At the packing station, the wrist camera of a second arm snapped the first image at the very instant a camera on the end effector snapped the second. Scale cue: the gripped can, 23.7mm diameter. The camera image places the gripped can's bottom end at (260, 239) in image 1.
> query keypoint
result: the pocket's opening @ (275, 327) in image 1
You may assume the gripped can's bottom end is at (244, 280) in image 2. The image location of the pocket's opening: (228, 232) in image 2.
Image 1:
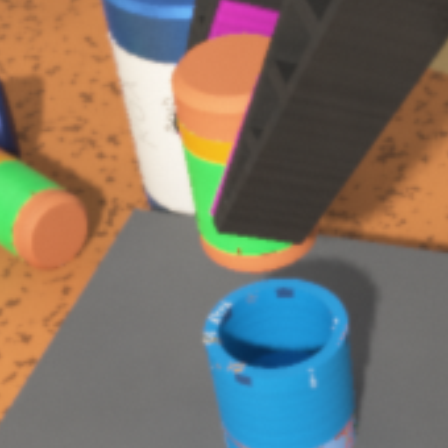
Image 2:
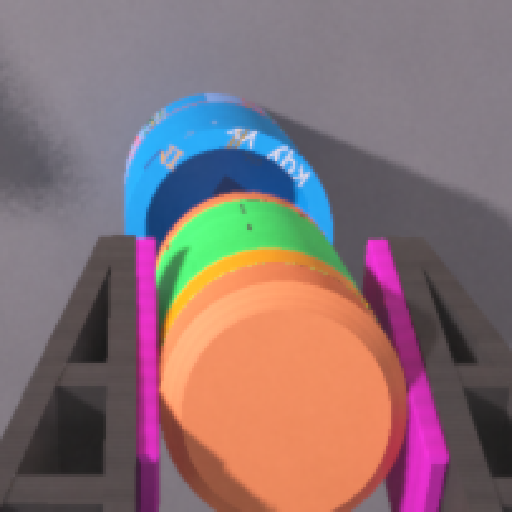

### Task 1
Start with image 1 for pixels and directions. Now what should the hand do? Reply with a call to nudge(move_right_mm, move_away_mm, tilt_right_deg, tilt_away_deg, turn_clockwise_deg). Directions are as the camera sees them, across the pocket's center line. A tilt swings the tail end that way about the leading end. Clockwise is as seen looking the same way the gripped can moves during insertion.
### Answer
nudge(0.4, 0.1, 0, 0, 0)
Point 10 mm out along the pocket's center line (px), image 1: (270, 292)
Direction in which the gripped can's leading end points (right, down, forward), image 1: [0.06, 0.62, 0.78]
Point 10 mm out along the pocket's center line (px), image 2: (234, 251)
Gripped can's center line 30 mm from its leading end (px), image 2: (273, 374)
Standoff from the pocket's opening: 24.0 mm
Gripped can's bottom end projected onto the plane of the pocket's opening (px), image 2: (228, 229)
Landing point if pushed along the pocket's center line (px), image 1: (273, 327)
